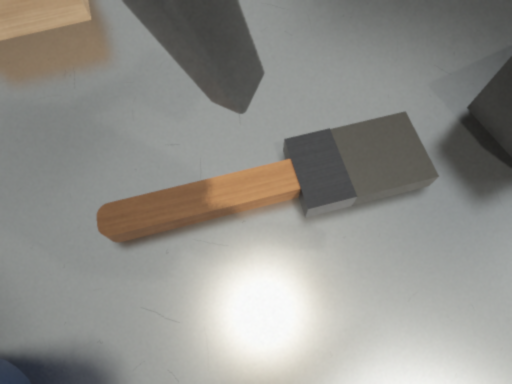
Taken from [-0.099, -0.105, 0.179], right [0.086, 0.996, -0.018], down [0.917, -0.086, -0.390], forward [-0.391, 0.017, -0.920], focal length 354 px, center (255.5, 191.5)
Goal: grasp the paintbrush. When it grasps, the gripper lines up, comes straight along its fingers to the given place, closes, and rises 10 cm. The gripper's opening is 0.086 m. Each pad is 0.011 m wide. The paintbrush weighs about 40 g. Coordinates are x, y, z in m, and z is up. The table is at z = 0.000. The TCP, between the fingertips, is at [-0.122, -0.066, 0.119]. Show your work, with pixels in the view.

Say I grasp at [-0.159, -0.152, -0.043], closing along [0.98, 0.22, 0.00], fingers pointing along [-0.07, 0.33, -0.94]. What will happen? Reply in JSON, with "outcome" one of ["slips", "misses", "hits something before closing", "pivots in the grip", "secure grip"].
Open fingertips: [166, 188] and [196, 315]
Their height above the table: -0.043 m
Way in: a finger hits the table at [141, 324].
Answer: {"outcome": "hits something before closing"}
